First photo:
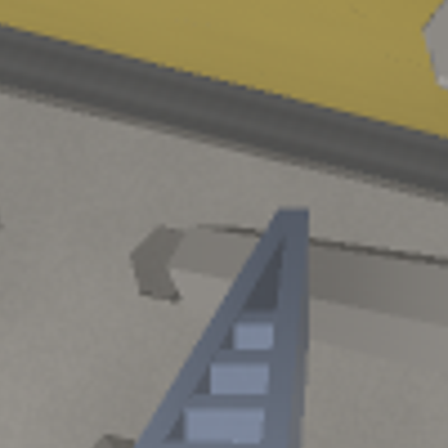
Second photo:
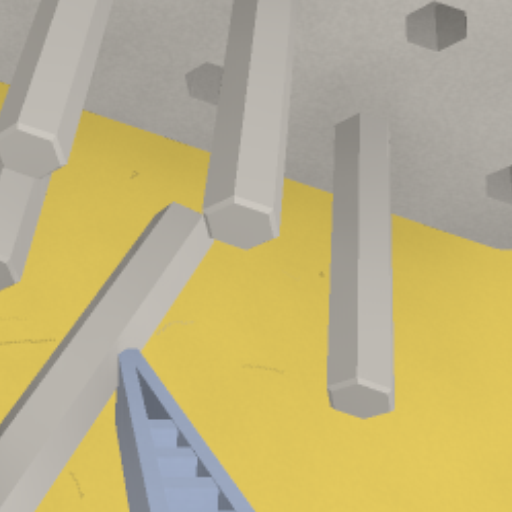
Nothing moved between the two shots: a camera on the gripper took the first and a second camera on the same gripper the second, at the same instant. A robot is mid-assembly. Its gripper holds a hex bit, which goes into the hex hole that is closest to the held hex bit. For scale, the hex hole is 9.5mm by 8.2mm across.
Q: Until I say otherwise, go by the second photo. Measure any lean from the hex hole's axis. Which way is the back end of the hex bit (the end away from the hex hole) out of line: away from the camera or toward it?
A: Toward it
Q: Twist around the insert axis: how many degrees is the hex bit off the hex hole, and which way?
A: 13°, counterclockwise
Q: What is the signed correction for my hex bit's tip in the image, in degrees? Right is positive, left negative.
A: -19°
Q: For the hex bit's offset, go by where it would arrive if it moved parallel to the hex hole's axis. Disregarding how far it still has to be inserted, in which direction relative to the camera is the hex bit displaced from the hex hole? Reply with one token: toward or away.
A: away
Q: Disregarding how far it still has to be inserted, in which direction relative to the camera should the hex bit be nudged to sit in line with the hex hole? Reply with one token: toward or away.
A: toward
